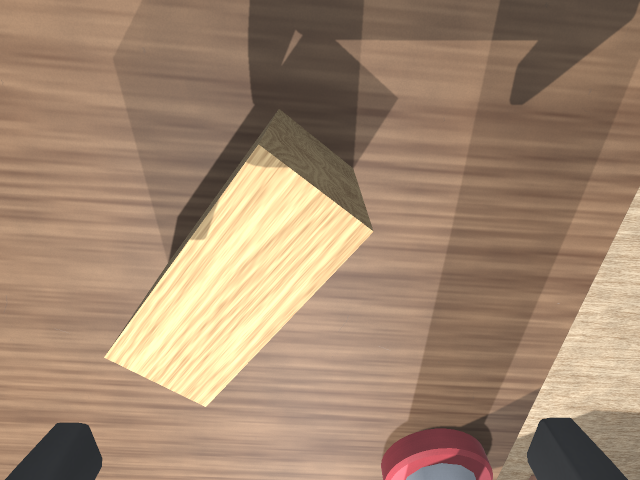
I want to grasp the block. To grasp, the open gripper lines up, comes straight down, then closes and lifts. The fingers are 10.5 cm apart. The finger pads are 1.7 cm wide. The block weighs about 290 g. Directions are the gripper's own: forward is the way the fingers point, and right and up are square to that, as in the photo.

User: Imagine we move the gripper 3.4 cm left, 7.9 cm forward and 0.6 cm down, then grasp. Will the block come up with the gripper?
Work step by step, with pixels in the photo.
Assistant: Open fingertips: [114, 282] and [356, 280]
Their height above the table: 6.6 cm
Way in: clear.
The fingers overlap it by 1.4 cm from their tips.
Width at the pads: 7.1 cm
Once gripped, the pads press on it about 20° from head-on.
Weight: about 290 g
Center of mass: [243, 251], 0.1 cm horizontally from the middle of where it's gripped
The pads can hold that.
Answer: Yes
